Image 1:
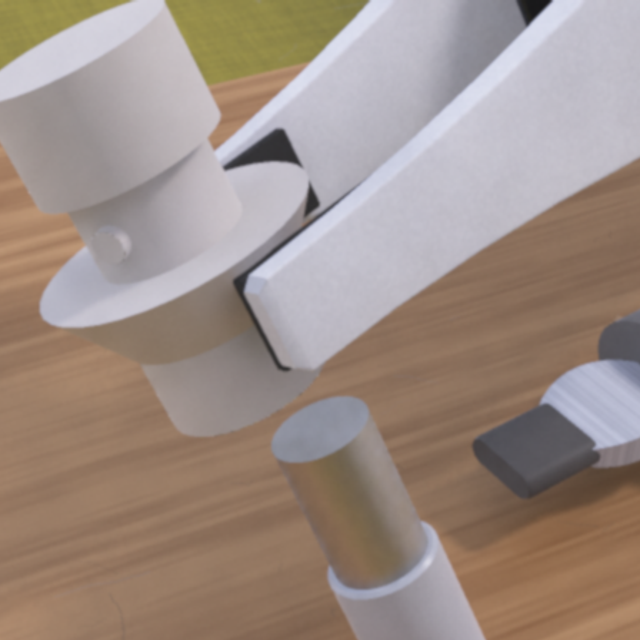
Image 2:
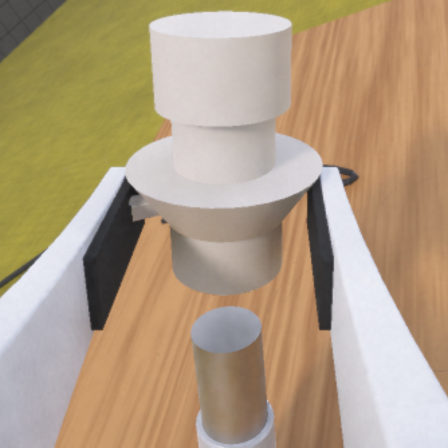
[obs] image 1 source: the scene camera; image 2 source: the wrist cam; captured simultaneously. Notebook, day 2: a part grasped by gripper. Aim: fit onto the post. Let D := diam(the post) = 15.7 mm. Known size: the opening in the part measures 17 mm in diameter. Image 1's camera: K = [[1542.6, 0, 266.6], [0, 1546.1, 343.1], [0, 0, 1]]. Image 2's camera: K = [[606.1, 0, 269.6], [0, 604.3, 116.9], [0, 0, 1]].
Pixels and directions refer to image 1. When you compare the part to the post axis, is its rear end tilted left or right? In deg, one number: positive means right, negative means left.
-1
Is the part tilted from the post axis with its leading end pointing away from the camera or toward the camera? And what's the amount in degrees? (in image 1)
Toward, 3 deg
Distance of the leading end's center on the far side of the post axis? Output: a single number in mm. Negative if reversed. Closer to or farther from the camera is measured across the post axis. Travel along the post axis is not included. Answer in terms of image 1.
-2
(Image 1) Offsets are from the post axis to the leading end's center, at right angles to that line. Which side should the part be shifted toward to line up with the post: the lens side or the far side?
the far side
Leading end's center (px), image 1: [250, 385]
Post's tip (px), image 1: [319, 428]
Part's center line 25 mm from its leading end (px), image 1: [172, 240]
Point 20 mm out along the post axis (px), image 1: [266, 320]
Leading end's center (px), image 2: [227, 263]
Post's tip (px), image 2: [226, 328]
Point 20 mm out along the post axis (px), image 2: [218, 250]
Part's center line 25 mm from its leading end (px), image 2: [224, 161]
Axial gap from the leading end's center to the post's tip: 13 mm
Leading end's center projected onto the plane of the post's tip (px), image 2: [232, 309]
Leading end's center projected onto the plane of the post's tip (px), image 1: [284, 453]
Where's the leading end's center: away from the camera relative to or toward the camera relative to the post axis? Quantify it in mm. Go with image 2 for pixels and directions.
Away, 6 mm
